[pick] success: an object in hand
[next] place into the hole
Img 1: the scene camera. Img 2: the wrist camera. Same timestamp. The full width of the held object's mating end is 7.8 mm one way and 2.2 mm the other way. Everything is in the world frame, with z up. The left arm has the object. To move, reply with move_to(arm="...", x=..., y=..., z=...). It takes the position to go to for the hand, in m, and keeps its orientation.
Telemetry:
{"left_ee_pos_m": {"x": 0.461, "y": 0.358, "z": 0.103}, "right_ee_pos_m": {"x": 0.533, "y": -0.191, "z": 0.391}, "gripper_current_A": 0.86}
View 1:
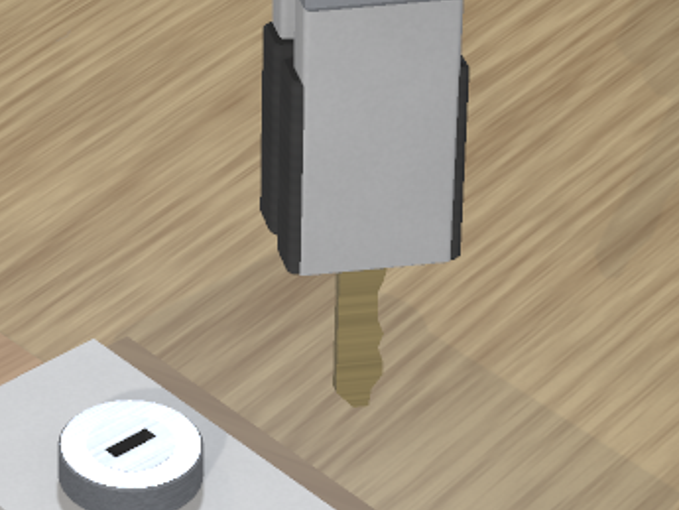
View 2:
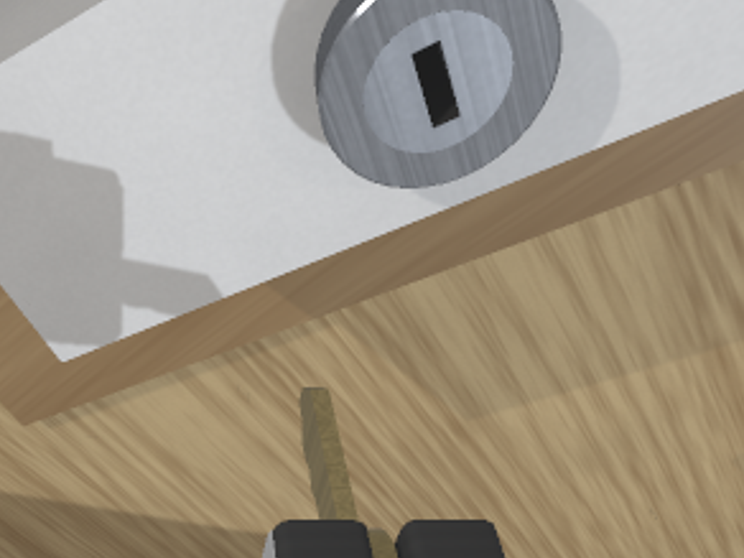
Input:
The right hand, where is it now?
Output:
{"x": 0.533, "y": -0.191, "z": 0.391}

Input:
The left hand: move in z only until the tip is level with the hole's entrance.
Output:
move_to(arm="left", x=0.461, y=0.358, z=0.095)

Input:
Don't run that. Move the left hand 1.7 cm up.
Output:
move_to(arm="left", x=0.461, y=0.358, z=0.120)
